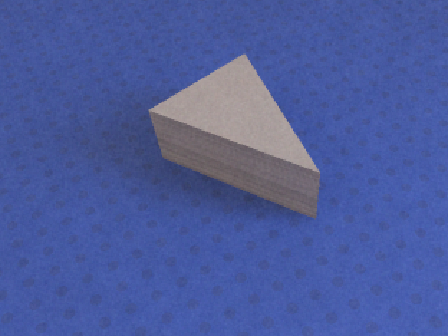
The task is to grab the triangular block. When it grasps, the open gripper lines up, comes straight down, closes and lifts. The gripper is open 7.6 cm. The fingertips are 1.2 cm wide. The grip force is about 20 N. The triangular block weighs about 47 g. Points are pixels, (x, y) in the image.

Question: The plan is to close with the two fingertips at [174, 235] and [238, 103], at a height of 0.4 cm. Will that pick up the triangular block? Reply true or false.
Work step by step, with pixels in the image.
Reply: Way in: a finger hits the triangular block at [233, 60].
Answer: false
